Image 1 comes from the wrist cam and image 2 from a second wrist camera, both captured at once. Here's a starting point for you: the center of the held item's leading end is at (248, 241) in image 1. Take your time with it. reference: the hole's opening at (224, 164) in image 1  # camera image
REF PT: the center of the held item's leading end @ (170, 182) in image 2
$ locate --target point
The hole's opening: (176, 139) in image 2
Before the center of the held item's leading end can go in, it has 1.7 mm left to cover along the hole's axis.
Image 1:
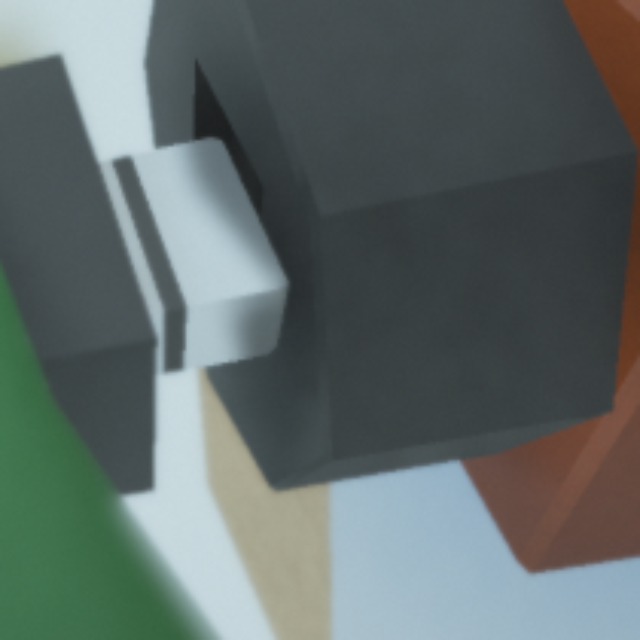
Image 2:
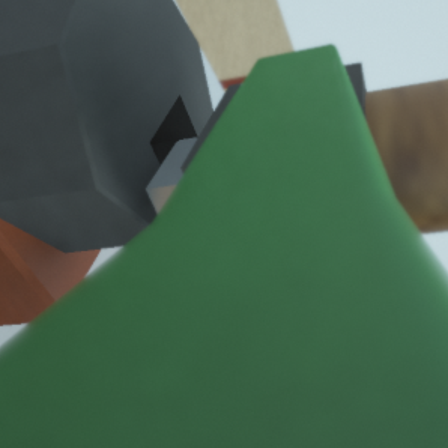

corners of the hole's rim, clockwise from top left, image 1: (195, 56), (263, 187), (254, 277), (193, 146)
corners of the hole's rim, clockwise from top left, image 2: (179, 94), (197, 136), (172, 189), (149, 142)
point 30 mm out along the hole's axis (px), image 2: (325, 116)
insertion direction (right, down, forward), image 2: [-0.97, 0.15, 0.18]
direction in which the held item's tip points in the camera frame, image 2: [-0.97, 0.15, 0.18]
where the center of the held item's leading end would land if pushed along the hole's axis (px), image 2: (161, 184)
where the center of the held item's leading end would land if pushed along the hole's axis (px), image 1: (271, 237)
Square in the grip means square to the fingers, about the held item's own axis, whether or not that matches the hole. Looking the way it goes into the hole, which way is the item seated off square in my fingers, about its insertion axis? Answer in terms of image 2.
Clockwise
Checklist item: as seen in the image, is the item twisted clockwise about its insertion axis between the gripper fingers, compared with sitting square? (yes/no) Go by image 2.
Yes
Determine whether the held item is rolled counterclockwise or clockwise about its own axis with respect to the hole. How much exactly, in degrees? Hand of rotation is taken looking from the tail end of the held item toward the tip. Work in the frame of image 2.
4° clockwise
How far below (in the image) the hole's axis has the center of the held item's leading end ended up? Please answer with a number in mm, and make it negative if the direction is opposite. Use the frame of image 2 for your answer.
8
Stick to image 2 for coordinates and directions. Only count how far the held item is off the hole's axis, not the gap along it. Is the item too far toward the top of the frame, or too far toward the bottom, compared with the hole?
Too far toward the bottom
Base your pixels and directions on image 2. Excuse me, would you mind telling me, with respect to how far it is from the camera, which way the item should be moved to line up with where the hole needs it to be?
Farther from the camera
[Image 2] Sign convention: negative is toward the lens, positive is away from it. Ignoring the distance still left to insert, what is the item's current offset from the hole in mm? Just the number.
-8
